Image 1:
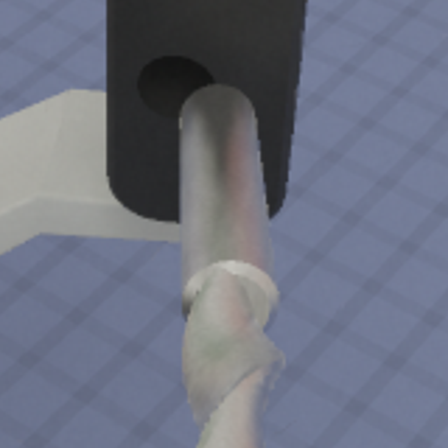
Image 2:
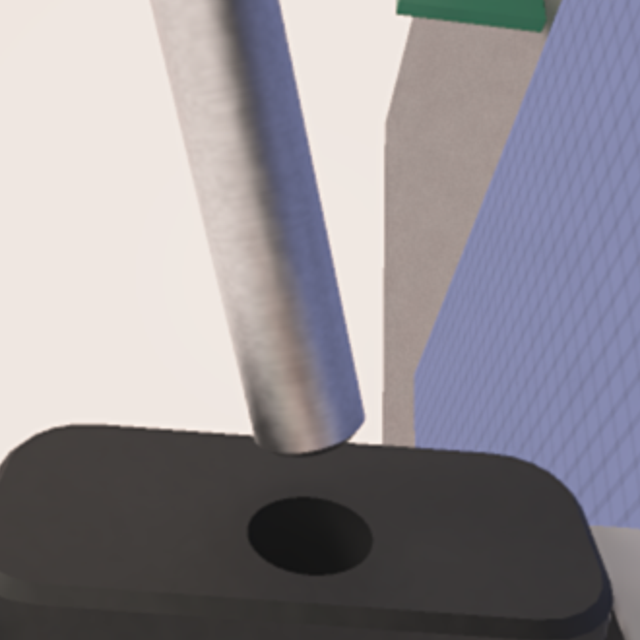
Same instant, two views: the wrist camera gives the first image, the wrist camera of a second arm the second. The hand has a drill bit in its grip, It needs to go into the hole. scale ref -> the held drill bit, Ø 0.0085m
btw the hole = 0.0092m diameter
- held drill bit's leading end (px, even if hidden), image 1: (217, 117)
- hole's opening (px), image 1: (176, 88)
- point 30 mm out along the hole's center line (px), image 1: (138, 264)
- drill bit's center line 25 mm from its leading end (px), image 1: (223, 211)
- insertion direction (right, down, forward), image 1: [0.11, -0.62, 0.78]
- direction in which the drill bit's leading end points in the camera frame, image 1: [-0.03, -0.39, 0.92]
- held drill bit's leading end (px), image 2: (312, 436)
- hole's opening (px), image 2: (310, 534)
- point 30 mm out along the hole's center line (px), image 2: (350, 135)
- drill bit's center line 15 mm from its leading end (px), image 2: (270, 247)
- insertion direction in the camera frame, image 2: [-0.07, 0.91, 0.40]
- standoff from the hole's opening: 5 mm
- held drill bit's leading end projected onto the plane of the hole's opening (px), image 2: (306, 491)
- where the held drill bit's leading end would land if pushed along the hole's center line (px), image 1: (222, 90)
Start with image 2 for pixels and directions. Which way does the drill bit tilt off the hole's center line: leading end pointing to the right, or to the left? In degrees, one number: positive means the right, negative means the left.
17
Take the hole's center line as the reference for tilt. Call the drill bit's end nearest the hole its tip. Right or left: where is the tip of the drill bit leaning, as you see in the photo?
right
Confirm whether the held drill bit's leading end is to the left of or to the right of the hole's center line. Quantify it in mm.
left, 1 mm
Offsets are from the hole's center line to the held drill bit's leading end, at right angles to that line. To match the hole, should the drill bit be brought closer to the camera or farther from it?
Closer
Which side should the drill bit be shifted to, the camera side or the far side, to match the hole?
The camera side, 5 mm.
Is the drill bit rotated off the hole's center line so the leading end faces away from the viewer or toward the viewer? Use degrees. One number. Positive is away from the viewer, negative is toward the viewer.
-6
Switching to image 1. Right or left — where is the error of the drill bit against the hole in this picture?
Right
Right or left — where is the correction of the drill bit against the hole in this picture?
Left
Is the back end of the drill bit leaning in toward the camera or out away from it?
toward
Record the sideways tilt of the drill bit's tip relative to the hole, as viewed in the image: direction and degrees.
Left, 5°
